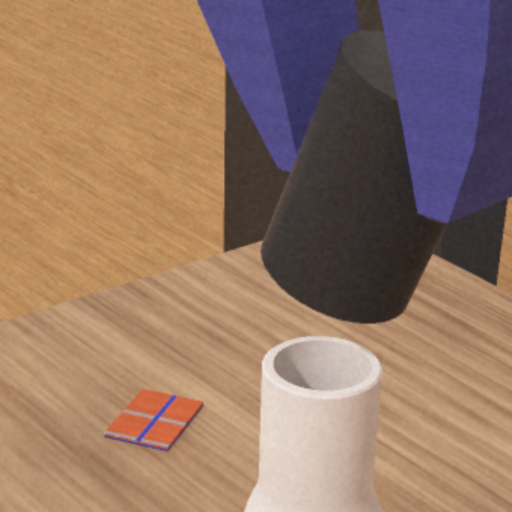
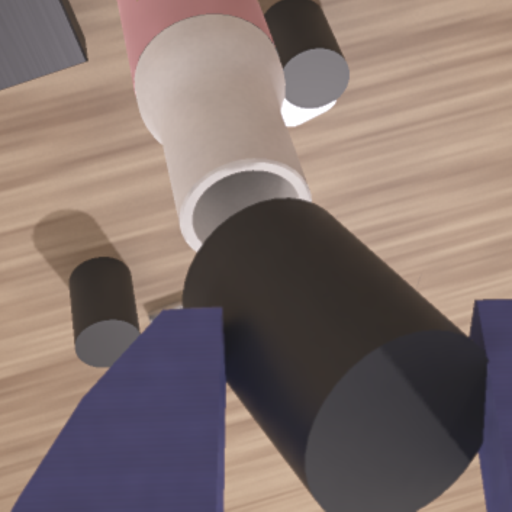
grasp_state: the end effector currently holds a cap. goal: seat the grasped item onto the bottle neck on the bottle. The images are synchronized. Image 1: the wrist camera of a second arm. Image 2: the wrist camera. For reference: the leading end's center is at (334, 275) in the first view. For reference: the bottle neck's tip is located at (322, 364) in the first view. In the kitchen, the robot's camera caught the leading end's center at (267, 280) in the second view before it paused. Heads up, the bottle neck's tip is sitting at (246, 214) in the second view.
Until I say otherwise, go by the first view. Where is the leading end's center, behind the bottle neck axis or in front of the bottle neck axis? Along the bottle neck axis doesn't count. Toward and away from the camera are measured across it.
behind
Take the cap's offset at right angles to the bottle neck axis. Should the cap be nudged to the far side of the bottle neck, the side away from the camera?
No
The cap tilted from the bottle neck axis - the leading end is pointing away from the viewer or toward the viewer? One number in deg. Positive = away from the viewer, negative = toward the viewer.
6
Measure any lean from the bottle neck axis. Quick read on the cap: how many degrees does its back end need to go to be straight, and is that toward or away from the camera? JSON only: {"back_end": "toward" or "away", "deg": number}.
{"back_end": "away", "deg": 6}
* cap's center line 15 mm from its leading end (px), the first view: (381, 168)
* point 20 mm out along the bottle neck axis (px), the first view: (330, 213)
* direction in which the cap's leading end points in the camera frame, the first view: [-0.38, 0.75, 0.54]
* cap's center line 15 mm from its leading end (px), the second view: (337, 356)
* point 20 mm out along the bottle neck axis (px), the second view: (284, 345)
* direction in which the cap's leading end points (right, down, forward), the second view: [-0.48, -0.32, 0.81]
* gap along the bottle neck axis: 12 mm
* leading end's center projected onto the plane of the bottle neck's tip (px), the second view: (245, 206)
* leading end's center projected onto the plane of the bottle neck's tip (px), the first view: (329, 362)
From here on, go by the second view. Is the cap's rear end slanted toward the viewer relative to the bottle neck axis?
yes
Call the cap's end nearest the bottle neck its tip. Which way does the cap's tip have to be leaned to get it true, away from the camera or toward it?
Toward
